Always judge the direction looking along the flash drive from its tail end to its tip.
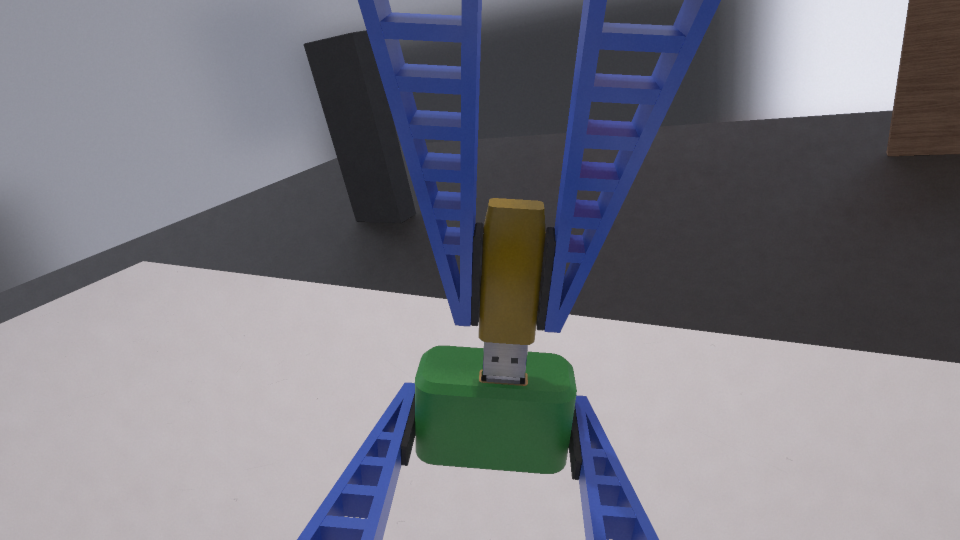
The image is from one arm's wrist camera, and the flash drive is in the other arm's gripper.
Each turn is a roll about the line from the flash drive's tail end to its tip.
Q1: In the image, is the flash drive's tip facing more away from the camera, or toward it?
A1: Away
